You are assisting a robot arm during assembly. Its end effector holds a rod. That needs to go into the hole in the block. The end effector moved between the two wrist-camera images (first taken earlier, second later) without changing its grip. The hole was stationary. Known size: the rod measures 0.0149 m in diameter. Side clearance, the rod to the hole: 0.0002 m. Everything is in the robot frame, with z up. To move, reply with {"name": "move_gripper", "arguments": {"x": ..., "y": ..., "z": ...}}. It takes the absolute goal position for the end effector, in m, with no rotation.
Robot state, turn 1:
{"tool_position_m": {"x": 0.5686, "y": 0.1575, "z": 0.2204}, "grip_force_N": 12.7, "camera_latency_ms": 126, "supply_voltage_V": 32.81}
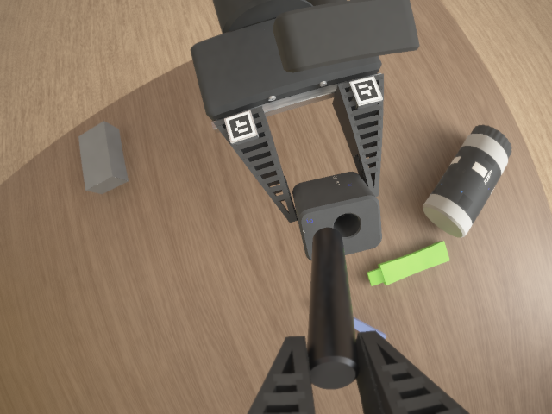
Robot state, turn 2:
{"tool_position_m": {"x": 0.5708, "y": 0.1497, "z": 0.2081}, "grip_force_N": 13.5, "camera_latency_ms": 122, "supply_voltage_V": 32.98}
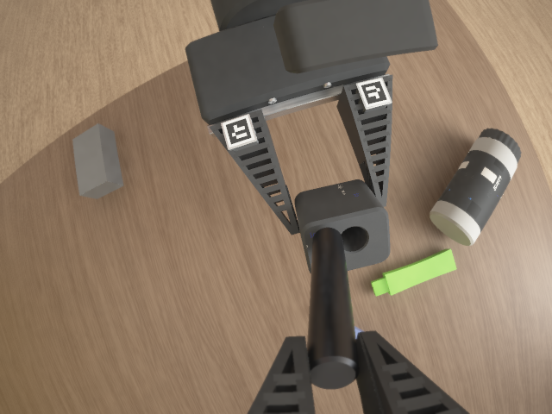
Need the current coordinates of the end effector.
{"x": 0.5708, "y": 0.1497, "z": 0.2081}
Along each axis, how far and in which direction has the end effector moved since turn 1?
{"x": 0.0022, "y": -0.0078, "z": -0.0123}
